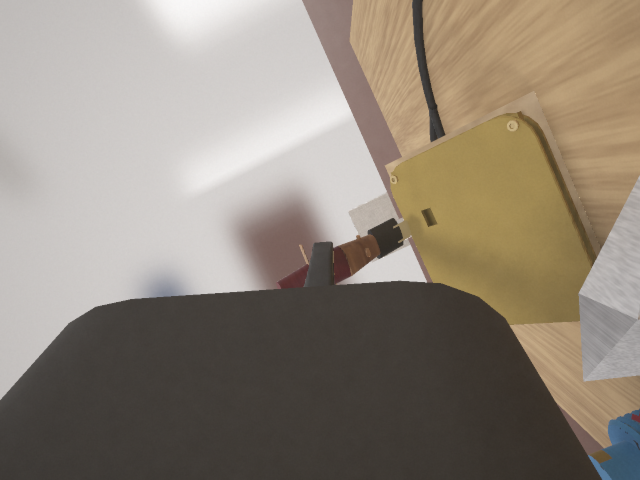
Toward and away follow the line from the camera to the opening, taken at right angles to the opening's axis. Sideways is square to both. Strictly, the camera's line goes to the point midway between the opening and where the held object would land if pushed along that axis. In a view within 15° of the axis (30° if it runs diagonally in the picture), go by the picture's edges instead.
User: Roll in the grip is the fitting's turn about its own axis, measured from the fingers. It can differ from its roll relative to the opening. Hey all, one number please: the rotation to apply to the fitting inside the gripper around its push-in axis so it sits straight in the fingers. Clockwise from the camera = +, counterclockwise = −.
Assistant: 17°
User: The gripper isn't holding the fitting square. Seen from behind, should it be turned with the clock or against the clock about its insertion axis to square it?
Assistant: It should be turned with the clock.
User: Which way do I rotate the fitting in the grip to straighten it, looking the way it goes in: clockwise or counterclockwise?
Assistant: clockwise
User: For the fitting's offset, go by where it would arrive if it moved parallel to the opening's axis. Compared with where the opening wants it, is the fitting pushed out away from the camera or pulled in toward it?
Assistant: Pushed out
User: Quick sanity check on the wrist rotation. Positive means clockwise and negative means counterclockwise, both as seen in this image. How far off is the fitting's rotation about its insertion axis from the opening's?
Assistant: 11°
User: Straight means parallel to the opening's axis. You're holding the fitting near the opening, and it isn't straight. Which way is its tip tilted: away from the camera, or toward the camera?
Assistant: toward
